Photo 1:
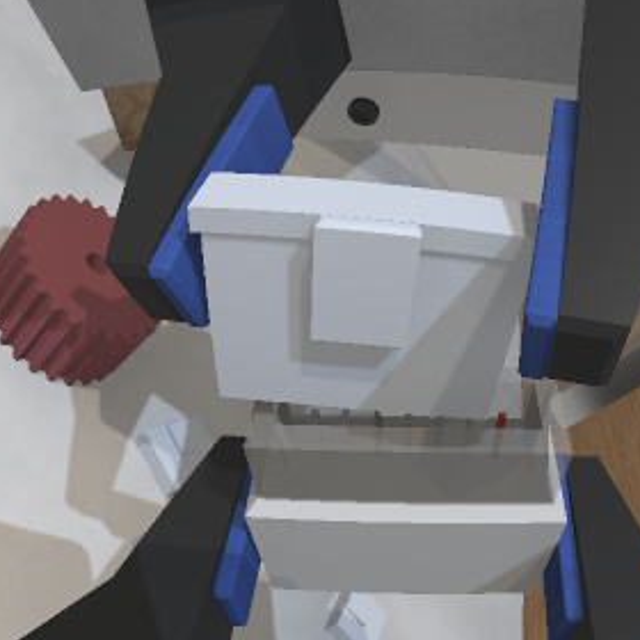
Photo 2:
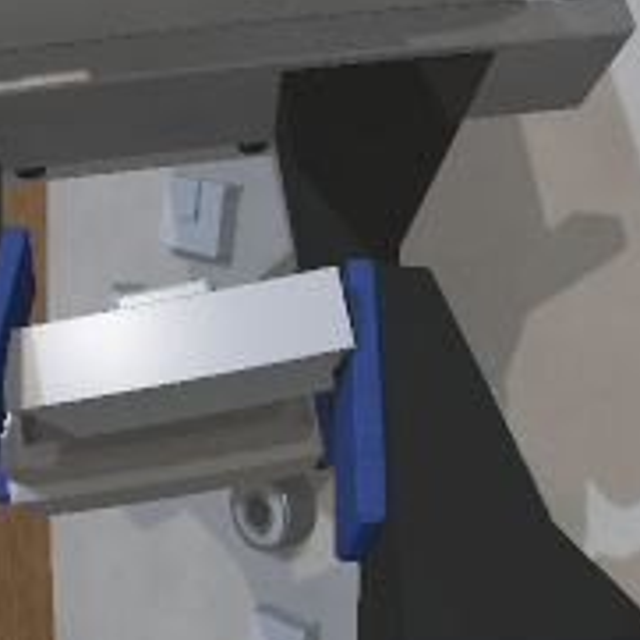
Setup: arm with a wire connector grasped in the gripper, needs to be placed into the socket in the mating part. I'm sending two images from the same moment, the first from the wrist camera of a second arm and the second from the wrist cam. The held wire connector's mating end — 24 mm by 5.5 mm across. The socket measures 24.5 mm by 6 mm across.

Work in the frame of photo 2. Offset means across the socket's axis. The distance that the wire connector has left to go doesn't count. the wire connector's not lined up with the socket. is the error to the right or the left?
to the right

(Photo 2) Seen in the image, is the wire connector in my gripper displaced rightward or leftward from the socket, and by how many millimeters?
Rightward, 5 mm

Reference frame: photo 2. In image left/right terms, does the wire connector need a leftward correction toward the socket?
Yes

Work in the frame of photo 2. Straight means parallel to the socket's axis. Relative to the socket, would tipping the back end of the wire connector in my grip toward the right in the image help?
Yes

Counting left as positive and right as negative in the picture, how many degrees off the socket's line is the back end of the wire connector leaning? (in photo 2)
5°

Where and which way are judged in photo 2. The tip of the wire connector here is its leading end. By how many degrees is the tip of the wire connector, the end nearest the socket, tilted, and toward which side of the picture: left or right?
5° to the right

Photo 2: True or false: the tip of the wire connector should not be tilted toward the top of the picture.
True

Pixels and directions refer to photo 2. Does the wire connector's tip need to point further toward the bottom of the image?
Yes

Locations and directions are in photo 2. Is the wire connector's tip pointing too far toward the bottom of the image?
No

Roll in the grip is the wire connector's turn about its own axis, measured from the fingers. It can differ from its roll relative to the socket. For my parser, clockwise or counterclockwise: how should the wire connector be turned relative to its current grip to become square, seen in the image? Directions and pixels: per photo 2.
clockwise

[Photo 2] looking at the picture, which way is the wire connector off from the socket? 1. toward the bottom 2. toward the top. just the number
2

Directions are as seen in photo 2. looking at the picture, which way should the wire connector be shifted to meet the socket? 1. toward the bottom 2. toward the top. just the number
1

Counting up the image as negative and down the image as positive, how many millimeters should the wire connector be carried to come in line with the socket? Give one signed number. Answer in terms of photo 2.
+1 mm
